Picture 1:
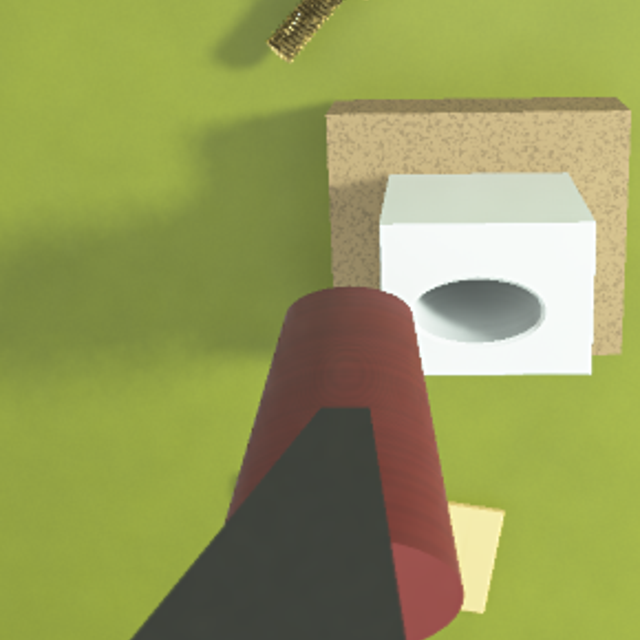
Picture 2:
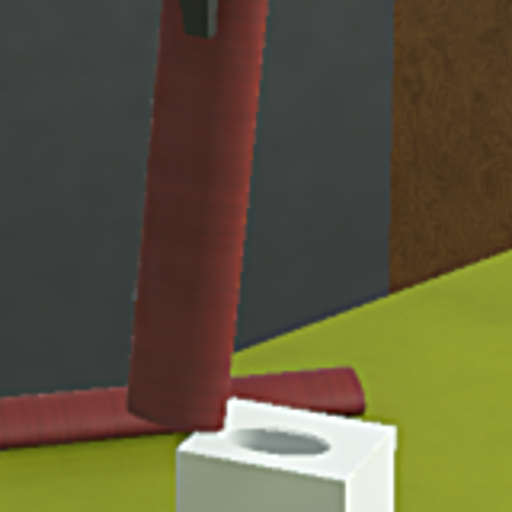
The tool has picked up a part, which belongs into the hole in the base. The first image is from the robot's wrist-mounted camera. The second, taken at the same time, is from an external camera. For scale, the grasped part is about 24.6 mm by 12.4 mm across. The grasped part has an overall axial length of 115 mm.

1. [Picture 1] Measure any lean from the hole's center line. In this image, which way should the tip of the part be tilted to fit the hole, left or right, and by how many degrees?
Right, 3 degrees
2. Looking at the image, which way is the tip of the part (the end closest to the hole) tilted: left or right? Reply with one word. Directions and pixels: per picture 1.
left
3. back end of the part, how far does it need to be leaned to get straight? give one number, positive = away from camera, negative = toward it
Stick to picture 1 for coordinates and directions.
+5°
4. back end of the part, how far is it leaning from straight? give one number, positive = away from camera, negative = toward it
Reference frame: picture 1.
-5°
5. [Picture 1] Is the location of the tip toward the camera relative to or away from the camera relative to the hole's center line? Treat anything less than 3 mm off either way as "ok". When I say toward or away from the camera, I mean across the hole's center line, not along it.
ok
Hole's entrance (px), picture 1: (477, 312)
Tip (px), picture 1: (349, 318)
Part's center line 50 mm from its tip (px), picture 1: (345, 394)
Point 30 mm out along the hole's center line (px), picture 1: (483, 367)
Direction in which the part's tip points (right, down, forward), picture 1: [-0.06, -0.23, 0.97]
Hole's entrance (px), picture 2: (274, 440)
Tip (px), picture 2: (175, 418)
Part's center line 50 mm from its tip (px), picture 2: (194, 209)
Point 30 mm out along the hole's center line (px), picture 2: (275, 316)
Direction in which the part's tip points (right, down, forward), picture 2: [-0.10, 0.96, 0.27]
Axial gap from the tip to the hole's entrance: 1.1 mm
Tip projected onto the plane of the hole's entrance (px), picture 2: (175, 422)
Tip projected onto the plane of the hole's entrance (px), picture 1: (349, 316)
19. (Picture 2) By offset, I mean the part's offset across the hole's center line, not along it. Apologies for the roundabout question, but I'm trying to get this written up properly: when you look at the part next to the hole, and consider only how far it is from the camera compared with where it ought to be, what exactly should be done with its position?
Move it closer to the camera
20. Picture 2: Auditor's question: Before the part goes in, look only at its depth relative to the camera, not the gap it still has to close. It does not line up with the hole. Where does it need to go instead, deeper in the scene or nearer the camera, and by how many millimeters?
Nearer the camera, 9.6 mm
